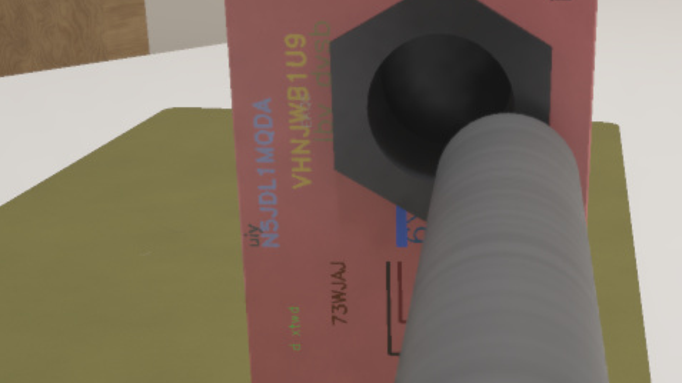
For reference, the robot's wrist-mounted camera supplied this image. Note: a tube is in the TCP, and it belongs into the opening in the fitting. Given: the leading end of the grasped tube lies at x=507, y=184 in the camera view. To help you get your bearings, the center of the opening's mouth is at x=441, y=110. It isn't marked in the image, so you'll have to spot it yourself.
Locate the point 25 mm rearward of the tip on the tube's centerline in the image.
x=505, y=250

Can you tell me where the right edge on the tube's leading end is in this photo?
x=579, y=184

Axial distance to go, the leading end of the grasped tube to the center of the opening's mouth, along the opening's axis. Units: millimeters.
Hard to tell from nearly end-on: roughly 2 to 20 mm. A look from the side would settle it.

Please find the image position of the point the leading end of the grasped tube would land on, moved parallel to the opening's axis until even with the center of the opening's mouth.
x=507, y=174

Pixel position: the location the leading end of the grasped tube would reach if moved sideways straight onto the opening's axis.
x=439, y=117

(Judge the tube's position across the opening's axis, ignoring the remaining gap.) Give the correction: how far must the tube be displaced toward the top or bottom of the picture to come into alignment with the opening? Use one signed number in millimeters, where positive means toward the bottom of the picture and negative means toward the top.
-9.2 mm

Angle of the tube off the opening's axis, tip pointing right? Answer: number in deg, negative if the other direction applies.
+1

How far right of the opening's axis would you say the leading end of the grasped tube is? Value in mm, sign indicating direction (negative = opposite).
+9.1

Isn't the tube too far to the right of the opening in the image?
Yes

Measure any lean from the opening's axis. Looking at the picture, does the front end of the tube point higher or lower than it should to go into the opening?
higher

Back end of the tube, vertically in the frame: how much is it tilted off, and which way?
4°, down
